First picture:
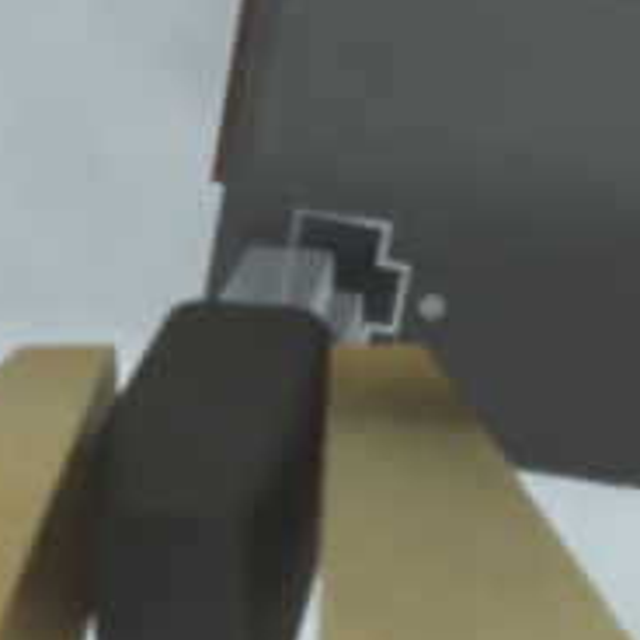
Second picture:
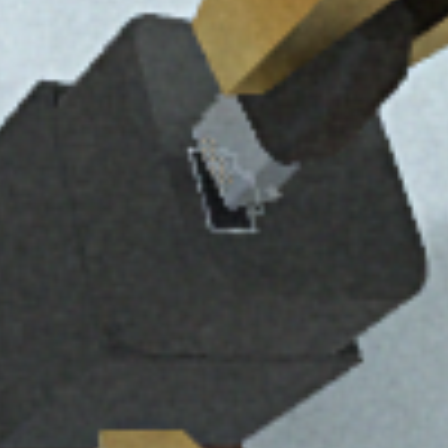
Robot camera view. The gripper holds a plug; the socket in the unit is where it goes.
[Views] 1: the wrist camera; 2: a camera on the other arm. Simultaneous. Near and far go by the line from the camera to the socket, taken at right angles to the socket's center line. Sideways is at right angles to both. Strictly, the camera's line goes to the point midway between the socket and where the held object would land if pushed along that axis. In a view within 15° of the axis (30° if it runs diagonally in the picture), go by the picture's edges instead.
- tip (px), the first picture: (291, 317)
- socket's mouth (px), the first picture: (330, 287)
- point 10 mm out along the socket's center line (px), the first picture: (327, 347)
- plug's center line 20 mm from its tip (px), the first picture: (234, 451)
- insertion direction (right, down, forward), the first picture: [0.00, -0.26, 0.97]
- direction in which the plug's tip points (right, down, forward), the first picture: [0.14, -0.23, 0.96]
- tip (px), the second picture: (229, 167)
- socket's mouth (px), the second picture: (222, 190)
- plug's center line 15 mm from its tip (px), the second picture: (281, 103)
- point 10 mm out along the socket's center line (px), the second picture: (264, 151)
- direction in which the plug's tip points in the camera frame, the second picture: [-0.28, 0.55, 0.79]
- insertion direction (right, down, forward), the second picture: [-0.42, 0.54, 0.73]
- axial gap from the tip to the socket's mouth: 5.9 mm
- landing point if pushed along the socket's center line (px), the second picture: (204, 190)
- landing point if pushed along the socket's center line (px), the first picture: (294, 283)
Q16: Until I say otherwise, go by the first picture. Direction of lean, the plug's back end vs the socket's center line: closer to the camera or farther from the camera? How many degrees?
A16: 1 deg closer
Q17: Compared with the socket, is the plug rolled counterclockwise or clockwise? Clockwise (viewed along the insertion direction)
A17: counterclockwise
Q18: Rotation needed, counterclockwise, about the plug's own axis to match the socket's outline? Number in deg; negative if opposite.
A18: -10
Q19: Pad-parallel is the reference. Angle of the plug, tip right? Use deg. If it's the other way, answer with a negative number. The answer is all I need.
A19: +8
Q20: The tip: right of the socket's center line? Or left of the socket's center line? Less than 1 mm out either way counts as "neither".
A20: left
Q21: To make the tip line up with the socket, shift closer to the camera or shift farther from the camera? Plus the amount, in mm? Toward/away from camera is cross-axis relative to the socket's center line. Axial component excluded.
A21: 0.2 mm farther
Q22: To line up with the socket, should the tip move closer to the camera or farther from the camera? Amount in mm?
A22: 0.2 mm farther
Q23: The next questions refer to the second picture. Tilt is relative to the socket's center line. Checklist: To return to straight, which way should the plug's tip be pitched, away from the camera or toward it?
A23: The tip should be pitched 7° toward the camera.
